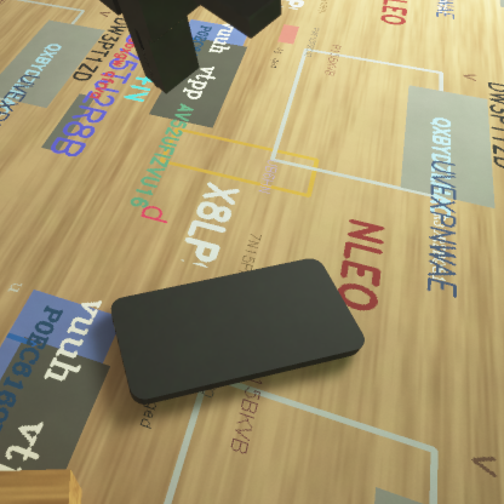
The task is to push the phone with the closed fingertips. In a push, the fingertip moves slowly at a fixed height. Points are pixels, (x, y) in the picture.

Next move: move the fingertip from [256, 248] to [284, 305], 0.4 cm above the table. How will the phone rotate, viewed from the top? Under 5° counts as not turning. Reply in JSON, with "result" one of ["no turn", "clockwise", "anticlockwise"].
{"result": "clockwise"}
